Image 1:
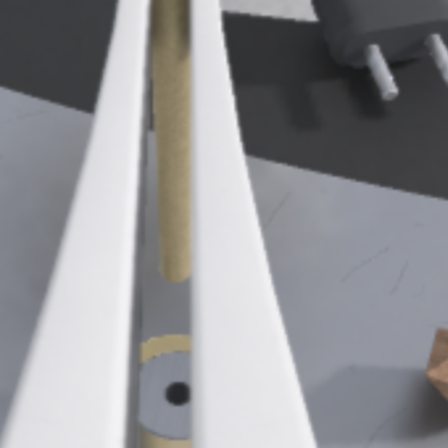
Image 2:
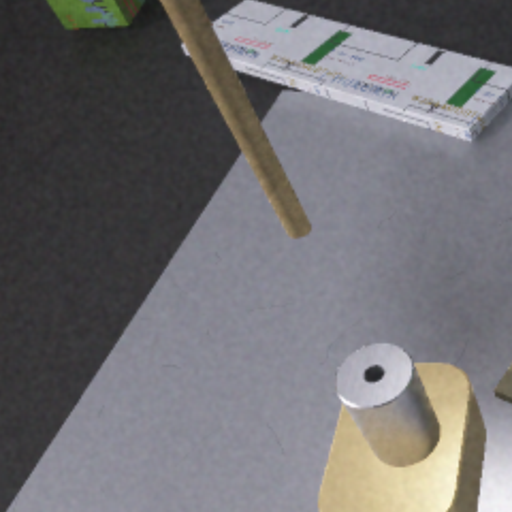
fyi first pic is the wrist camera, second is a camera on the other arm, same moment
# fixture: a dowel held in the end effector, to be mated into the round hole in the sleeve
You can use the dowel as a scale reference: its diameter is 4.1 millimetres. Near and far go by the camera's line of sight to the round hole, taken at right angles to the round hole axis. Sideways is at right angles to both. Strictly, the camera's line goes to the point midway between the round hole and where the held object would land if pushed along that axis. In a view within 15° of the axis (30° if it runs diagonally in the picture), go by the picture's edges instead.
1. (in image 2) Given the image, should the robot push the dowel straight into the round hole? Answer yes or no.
Yes. It's lined up and straight, so push it straight in.
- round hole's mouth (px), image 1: (178, 393)
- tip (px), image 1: (175, 269)
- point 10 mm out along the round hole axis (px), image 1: (177, 369)
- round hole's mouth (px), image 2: (374, 374)
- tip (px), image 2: (299, 229)
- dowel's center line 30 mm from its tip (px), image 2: (209, 56)
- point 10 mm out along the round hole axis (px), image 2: (359, 345)
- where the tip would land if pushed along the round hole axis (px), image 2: (374, 374)
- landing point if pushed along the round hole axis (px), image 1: (178, 393)
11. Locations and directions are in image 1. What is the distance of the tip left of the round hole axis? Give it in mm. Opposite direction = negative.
0.0
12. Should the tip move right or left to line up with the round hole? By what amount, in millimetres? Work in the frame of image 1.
0.0 mm
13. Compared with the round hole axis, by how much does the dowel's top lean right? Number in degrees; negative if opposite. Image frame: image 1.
0
